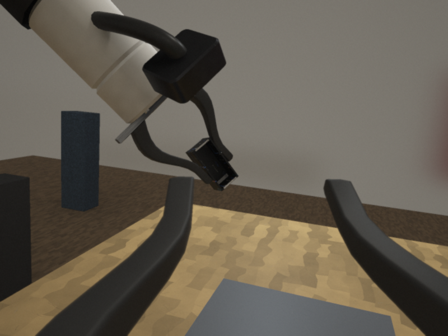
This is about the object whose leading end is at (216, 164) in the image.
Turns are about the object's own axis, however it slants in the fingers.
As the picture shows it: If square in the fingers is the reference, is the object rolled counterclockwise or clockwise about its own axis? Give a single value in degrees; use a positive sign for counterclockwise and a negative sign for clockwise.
-7

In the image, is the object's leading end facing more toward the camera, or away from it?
toward

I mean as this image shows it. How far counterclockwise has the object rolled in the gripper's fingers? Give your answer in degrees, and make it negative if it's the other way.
-7

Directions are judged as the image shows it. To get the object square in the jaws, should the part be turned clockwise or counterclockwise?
counterclockwise
